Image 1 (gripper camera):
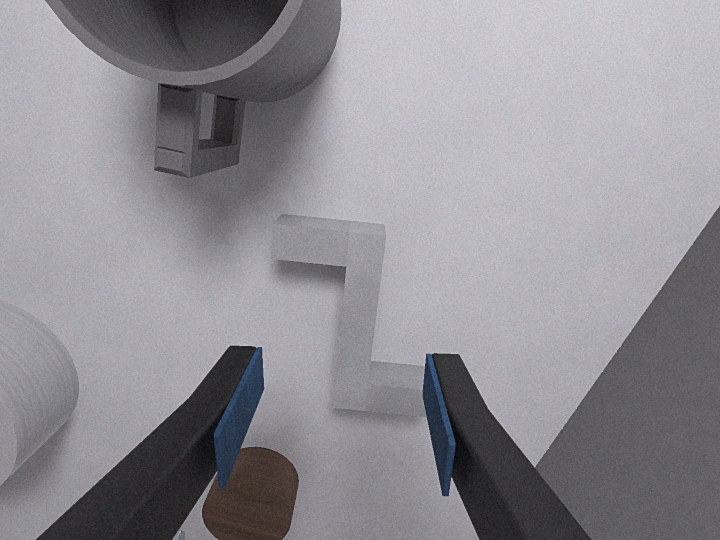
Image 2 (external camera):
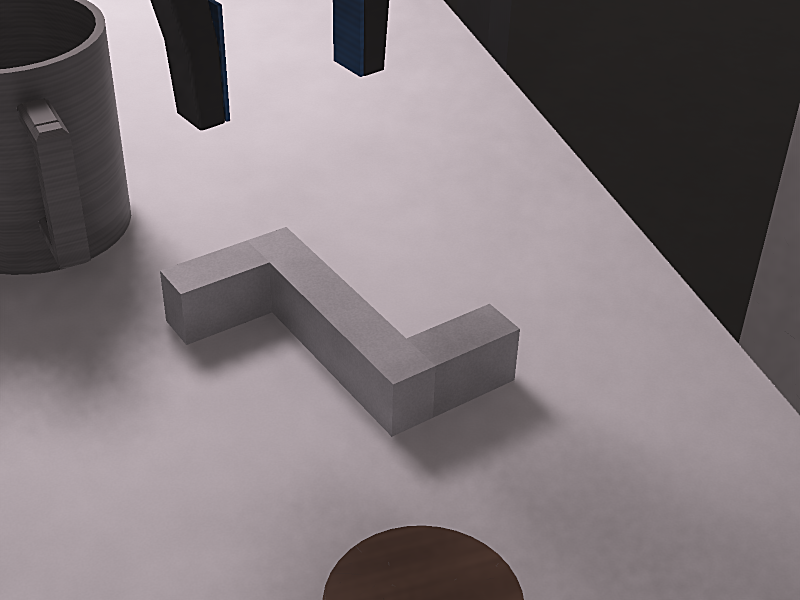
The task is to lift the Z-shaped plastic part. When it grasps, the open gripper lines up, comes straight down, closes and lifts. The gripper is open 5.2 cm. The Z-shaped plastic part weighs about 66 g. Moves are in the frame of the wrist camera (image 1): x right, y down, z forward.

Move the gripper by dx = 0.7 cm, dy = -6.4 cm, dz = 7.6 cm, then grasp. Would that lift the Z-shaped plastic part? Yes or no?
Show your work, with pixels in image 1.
Open fingertips: (311, 206) and (413, 210)
Their height above the table: 0.7 cm
Way in: a finger hits the Z-shaped plastic part at (304, 228).
Answer: No

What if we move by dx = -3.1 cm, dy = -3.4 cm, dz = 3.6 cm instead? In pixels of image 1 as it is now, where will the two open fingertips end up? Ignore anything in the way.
(207, 264) and (333, 268)

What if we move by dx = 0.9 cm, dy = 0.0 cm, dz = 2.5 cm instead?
(303, 352) and (438, 357)

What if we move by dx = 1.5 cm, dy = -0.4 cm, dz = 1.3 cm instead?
(313, 347) and (459, 352)

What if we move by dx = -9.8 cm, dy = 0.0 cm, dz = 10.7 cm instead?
(139, 324) and (227, 327)
